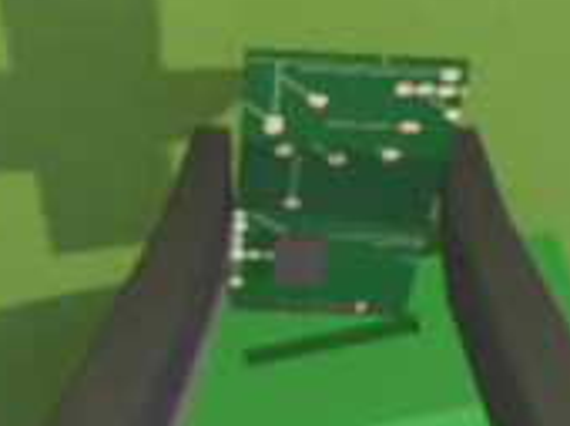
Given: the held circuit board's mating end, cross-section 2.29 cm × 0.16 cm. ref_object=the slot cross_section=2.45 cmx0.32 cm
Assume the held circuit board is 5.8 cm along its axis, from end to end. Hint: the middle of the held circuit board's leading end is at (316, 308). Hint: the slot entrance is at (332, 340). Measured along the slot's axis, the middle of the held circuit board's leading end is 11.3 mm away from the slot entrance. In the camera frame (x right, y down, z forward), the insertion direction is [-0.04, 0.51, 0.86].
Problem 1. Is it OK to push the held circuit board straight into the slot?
No. Tilt the held circuit board's tail end 2° to the left, pivoting on its tip. Turn it 14° anticlockwise, as seen from its tail end. Move the held circuit board 2 mm to the right and 1 mm away from the viewer. Then guide it straight in.
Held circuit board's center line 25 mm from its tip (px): (332, 215)
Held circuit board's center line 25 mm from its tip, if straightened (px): (323, 212)
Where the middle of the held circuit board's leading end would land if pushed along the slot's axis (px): (314, 346)
